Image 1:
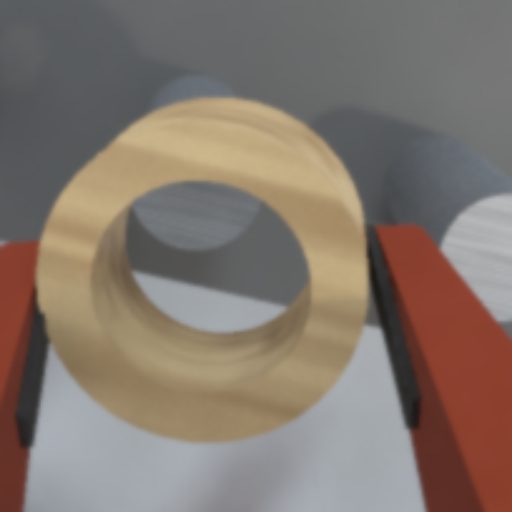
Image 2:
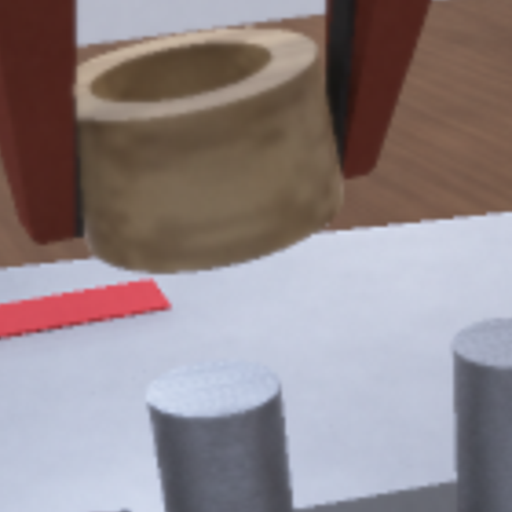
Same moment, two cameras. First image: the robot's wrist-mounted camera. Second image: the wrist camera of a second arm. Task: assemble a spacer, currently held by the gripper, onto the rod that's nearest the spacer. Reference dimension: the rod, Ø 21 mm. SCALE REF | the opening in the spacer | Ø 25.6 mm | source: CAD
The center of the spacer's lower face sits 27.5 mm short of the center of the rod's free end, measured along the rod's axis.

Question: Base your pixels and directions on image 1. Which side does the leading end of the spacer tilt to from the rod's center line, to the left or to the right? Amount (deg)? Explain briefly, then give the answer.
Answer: Leading end at [220, 241]
20 mm back along its center line: [202, 285]
If it were straight, that would be at [223, 285]
The difference has a component of 21.4 px to the left
At about 8.64 px/mm, that's 21.4 / 8.64 = 2.5 mm
Its rear end leans asin(2.5 / 20) = 7° that way, so its leading end points to the right
Answer: 7° right
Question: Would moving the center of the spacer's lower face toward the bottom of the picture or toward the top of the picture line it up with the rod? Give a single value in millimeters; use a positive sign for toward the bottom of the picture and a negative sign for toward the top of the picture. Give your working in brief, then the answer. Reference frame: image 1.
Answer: Leading end at [220, 241], rod at [195, 184]
Gap along the axis ≈ 27.5 mm
Pushed straight on, it lands at [216, 196]
Its miss has a component of 11.6 px toward the bottom of the picture
Scale that way ≈ 6.32 px/mm
Offset = 11.6 / 6.32 = 1.8 mm
Answer: -1.8
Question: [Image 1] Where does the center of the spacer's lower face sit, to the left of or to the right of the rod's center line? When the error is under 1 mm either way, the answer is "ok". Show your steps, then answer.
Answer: Leading end at [220, 241], rod at [195, 184]
Gap along the axis ≈ 27.5 mm
Pushed straight on, it lands at [216, 196]
Its miss has a component of 21.0 px to the right
Scale that way ≈ 6.46 px/mm
Offset = 21.0 / 6.46 = 3.3 mm
Answer: Right
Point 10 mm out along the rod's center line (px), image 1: [195, 199]
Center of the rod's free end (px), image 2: [213, 387]
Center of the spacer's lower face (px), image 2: [217, 217]
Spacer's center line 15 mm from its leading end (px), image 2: [192, 118]
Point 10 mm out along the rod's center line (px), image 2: [206, 328]
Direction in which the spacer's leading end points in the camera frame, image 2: [0.12, 0.81, 0.58]
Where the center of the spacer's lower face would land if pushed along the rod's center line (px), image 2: [237, 386]
